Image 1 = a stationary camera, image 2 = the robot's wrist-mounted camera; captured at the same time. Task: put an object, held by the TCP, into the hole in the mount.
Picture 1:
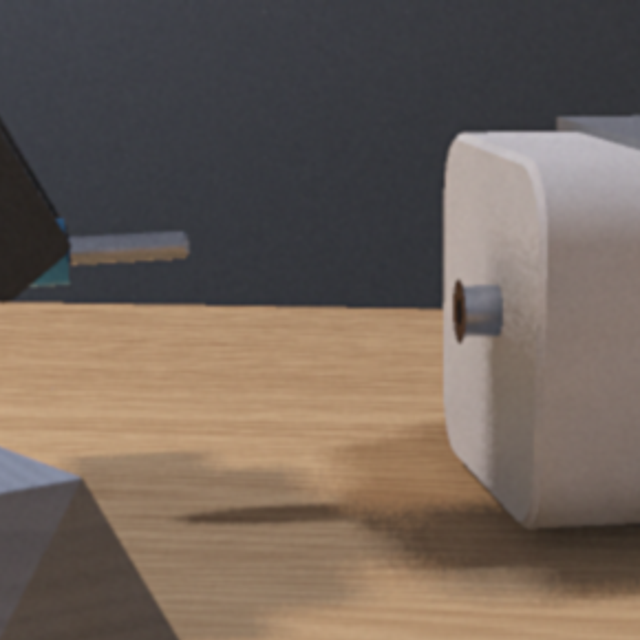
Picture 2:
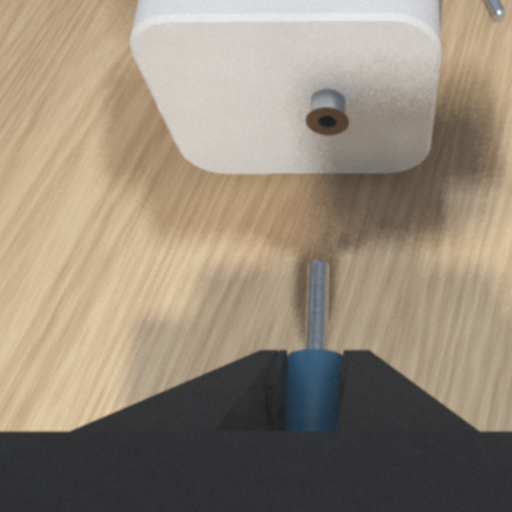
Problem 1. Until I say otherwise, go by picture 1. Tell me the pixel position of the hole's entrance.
x=459, y=311
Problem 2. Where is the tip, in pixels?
x=187, y=244
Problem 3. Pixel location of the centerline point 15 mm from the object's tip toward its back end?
x=86, y=250
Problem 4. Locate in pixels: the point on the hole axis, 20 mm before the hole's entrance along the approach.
x=332, y=315
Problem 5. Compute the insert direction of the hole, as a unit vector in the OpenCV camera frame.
[0.98, -0.05, 0.19]
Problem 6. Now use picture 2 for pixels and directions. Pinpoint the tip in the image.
x=318, y=262
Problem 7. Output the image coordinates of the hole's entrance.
x=327, y=121
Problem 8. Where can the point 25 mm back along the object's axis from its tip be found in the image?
x=314, y=396
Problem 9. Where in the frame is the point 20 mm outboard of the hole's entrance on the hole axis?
x=324, y=195
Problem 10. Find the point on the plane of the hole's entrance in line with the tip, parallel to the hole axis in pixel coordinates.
x=326, y=87
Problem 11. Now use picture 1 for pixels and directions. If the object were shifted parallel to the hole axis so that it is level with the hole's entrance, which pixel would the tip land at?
x=461, y=238
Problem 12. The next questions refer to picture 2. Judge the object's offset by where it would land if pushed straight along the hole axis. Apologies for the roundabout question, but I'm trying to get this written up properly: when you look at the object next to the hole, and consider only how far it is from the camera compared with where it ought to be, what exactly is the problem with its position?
It's too close to the camera
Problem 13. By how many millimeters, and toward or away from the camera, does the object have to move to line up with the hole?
11.5 mm away from the camera.
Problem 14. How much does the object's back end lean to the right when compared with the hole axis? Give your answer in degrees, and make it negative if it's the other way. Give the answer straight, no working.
0
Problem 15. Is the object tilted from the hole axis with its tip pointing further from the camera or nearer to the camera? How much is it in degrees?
Nearer, 2°
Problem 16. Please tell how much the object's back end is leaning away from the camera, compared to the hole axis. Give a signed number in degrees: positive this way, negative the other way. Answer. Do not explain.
+2
